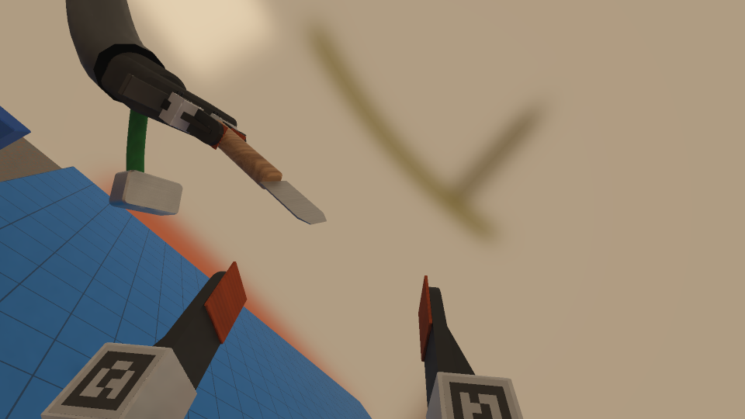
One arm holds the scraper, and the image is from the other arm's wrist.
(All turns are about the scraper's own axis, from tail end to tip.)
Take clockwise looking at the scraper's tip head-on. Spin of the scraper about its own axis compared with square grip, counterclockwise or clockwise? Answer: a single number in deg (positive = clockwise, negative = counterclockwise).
-20
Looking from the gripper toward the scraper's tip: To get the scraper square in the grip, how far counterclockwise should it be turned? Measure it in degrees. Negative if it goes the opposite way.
+20
